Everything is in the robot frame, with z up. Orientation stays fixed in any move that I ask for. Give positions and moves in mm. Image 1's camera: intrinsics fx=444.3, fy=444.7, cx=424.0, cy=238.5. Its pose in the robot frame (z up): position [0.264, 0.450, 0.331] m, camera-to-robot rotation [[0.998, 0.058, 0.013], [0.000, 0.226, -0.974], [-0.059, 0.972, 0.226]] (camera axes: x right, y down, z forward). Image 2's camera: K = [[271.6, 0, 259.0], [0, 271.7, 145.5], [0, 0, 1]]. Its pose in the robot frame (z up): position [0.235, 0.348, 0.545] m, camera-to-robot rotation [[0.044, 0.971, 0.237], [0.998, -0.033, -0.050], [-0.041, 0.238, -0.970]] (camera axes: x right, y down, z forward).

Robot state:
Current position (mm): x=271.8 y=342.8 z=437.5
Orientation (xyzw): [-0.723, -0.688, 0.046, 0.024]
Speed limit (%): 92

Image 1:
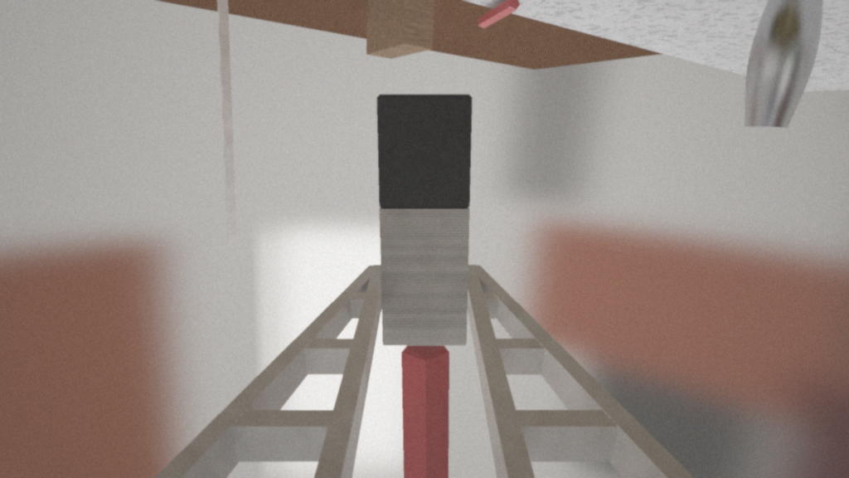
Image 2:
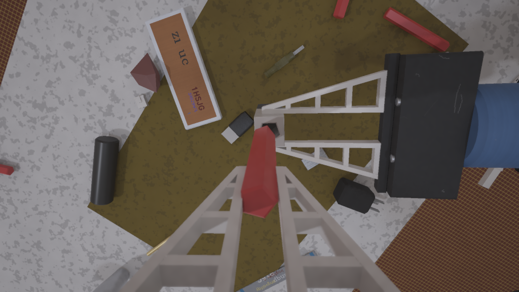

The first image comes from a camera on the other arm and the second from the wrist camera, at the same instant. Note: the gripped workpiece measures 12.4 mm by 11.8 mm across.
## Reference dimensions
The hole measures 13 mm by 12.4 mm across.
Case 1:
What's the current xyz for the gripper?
x=271.8 y=342.8 z=437.5

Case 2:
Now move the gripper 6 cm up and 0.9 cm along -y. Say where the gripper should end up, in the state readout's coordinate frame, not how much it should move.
x=271.8 y=333.8 z=497.5

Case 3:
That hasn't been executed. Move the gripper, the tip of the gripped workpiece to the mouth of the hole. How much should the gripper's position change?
x=-0.5 y=3.2 z=-5.9
